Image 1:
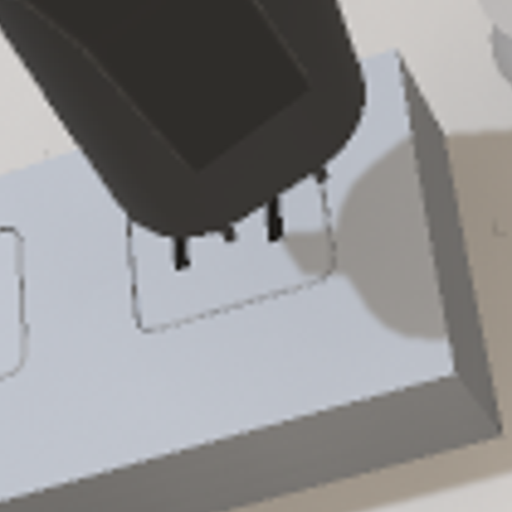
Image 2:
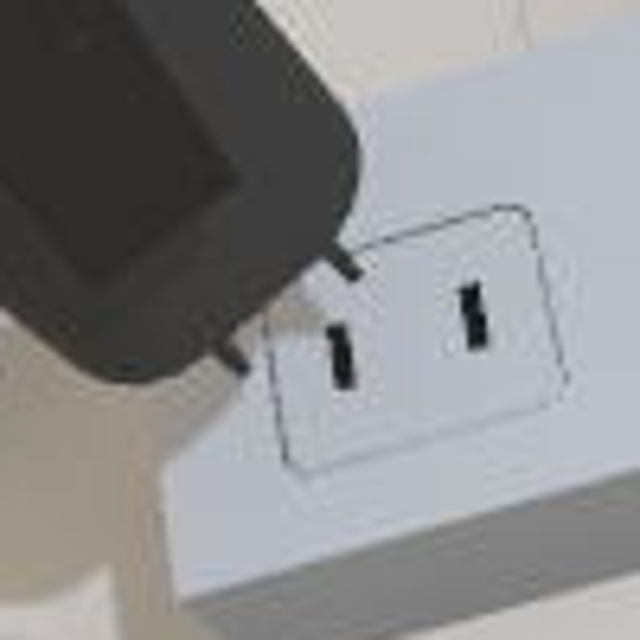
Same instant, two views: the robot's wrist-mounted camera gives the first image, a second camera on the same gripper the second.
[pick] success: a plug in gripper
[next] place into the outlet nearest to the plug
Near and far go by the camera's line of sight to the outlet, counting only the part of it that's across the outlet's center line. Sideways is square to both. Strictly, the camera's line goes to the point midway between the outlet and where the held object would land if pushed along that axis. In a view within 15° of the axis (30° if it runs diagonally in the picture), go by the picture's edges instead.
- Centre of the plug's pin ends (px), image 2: [287, 306]
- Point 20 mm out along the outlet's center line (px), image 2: [339, 229]
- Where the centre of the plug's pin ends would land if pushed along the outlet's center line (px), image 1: [291, 223]

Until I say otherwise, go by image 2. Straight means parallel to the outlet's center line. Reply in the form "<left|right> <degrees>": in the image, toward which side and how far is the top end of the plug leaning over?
left 6.2

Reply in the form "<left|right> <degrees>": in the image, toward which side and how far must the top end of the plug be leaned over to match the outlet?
right 6.2
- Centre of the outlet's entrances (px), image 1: [226, 230]
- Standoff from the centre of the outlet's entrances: 8.2 mm
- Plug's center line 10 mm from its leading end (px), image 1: [245, 152]
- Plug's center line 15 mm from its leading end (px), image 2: [208, 230]
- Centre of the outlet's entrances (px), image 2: [407, 336]

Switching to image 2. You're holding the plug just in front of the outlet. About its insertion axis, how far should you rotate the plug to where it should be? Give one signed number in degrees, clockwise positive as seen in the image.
+23.4°

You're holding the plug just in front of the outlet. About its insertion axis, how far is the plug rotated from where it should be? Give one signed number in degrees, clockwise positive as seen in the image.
-23.4°
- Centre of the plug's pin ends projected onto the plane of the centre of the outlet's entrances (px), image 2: [317, 346]
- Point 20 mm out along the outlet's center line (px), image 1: [159, 155]
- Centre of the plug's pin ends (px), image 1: [267, 194]
